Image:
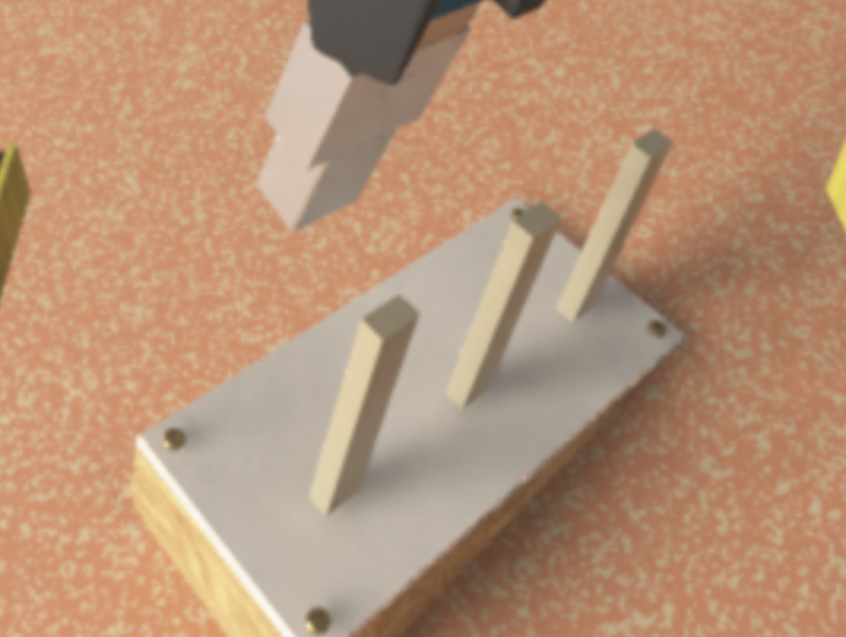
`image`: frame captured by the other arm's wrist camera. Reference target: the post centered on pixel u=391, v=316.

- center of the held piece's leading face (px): (307, 191)
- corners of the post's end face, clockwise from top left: (360, 318), (399, 293), (420, 314), (382, 340)
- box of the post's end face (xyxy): [360, 293, 420, 340]
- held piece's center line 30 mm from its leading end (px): (355, 96)
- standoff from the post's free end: 7.9 mm
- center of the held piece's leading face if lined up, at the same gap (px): (400, 288)
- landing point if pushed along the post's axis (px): (301, 219)
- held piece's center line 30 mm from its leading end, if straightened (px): (334, 73)
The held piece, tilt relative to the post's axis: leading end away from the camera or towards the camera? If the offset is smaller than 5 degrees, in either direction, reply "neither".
away
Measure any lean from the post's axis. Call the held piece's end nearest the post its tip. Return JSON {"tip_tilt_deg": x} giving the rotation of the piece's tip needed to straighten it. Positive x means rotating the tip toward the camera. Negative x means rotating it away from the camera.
{"tip_tilt_deg": 8}
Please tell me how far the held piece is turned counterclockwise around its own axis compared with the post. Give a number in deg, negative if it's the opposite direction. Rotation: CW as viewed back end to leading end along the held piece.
-3
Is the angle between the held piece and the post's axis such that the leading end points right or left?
left
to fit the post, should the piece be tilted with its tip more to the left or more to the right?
right
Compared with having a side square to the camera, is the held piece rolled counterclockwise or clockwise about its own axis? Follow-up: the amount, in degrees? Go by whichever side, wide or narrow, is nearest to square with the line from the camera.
clockwise, 32 degrees
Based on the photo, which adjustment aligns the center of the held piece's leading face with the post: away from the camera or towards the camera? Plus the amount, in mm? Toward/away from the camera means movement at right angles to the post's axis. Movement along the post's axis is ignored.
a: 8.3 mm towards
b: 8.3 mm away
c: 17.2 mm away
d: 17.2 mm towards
d
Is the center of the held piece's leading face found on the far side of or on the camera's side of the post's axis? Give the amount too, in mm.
far side, 17.2 mm
